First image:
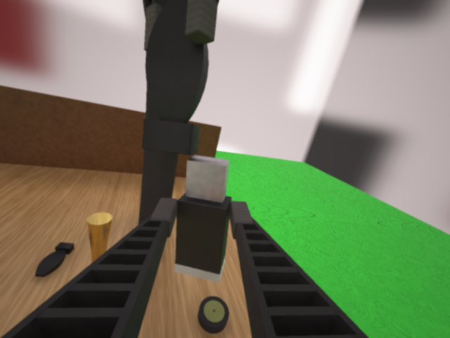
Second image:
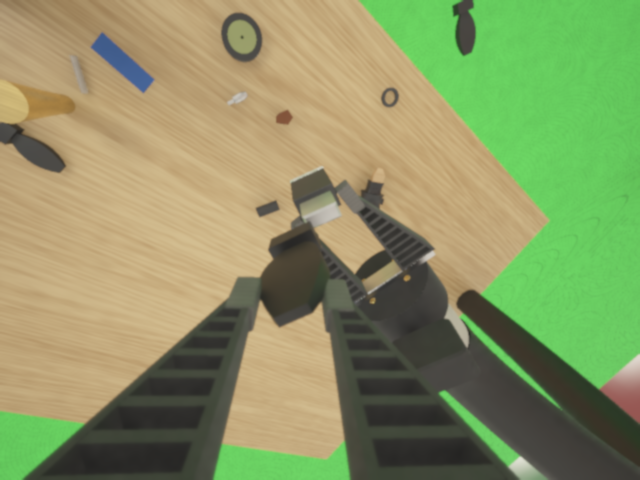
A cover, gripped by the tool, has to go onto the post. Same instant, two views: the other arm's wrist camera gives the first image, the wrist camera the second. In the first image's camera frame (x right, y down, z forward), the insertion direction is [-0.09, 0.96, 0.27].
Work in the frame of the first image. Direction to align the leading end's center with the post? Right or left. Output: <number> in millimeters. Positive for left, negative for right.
-21

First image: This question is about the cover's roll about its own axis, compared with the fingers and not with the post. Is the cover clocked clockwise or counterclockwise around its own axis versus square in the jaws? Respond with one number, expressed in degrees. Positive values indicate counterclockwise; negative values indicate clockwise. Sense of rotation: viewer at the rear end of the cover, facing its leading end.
29

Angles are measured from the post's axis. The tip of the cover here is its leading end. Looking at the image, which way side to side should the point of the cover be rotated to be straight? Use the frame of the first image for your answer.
Right

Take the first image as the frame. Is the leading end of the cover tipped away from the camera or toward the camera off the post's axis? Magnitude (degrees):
Toward, 7°

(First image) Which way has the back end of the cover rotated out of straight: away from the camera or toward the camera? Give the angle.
Away from the camera, 7°
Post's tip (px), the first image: x=208, y=158
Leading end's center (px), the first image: x=171, y=151
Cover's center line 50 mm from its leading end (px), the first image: x=178, y=56
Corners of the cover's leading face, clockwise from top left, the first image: x=141, y=148, x=155, y=148, x=198, y=153, x=189, y=155
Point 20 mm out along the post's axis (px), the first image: x=211, y=123
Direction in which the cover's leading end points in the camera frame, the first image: [-0.12, 0.98, 0.14]
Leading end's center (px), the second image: x=295, y=240
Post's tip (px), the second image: x=322, y=217
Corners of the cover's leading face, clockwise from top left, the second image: x=269, y=239, x=310, y=220, x=320, y=241, x=281, y=259
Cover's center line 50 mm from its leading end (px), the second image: x=294, y=280
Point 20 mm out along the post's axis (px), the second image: x=327, y=231
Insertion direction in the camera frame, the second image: [-0.12, -0.45, 0.88]
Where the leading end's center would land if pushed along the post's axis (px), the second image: x=295, y=238
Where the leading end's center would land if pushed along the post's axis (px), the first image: x=170, y=155
